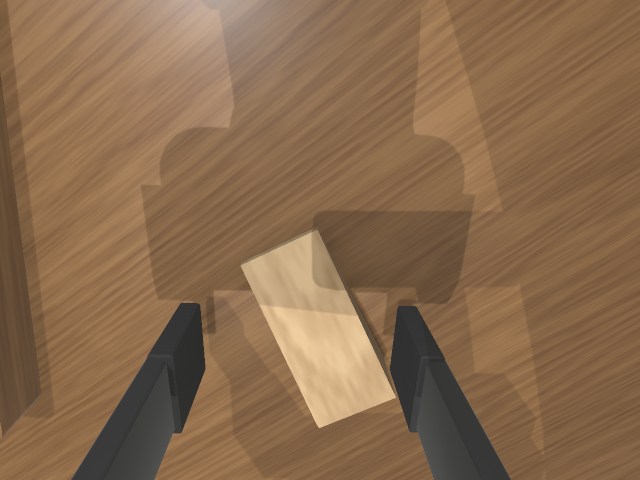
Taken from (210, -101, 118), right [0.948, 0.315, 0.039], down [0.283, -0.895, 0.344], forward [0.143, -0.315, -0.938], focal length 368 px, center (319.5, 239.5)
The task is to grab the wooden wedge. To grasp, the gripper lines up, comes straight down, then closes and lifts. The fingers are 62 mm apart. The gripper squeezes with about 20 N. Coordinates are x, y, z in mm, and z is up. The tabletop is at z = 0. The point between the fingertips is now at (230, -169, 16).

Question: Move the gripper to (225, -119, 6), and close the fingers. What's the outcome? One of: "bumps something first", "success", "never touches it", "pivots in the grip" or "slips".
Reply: never touches it

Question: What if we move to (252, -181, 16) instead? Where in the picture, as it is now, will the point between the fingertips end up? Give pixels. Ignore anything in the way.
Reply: (349, 381)
